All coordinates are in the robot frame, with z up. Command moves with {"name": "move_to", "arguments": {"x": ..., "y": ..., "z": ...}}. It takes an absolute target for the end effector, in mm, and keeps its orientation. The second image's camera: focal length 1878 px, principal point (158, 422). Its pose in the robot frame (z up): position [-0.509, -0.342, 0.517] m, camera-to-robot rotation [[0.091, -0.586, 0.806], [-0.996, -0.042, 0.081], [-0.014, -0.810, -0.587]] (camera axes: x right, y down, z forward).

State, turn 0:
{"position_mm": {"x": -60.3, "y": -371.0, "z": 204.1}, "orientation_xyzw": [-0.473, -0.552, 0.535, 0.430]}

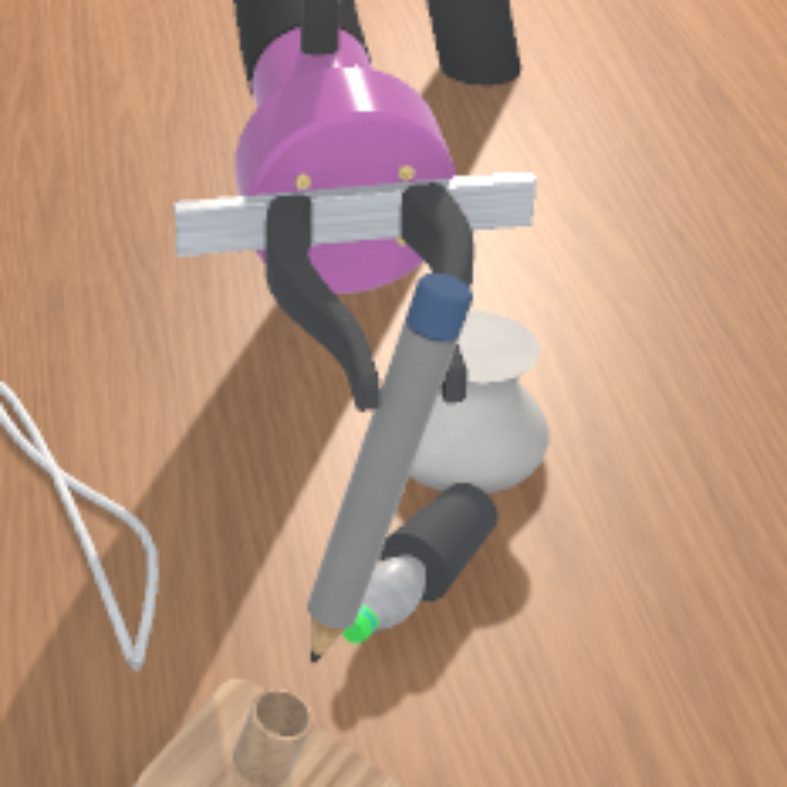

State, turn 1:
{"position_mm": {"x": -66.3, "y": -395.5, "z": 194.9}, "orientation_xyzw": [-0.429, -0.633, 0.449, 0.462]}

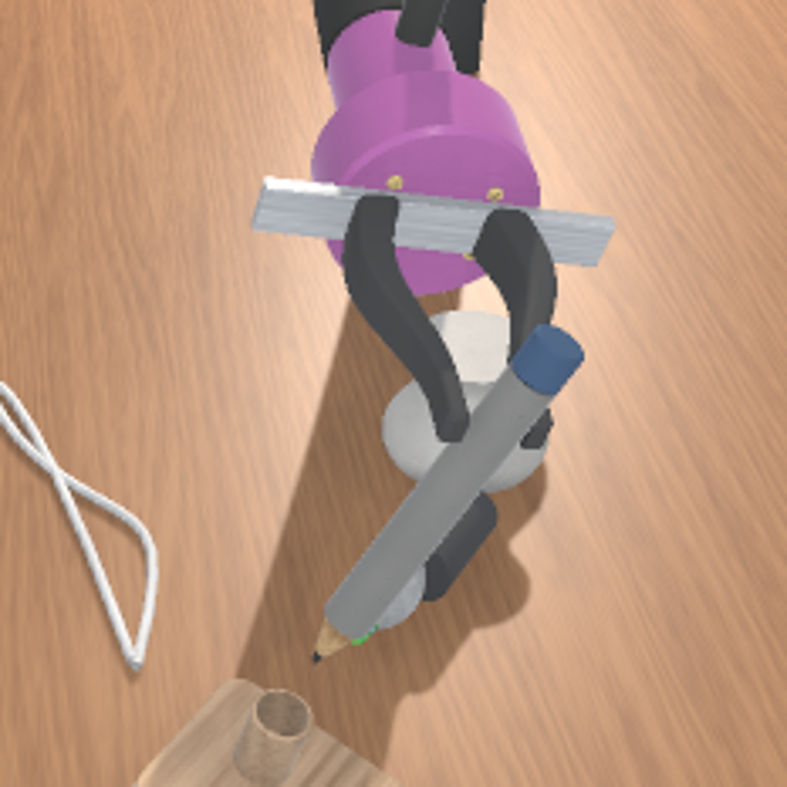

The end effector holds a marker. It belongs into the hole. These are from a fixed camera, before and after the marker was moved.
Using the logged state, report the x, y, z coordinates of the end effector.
{"x": -66.3, "y": -395.5, "z": 194.9}
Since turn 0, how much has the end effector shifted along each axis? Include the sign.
{"x": -6.0, "y": -24.5, "z": -9.2}
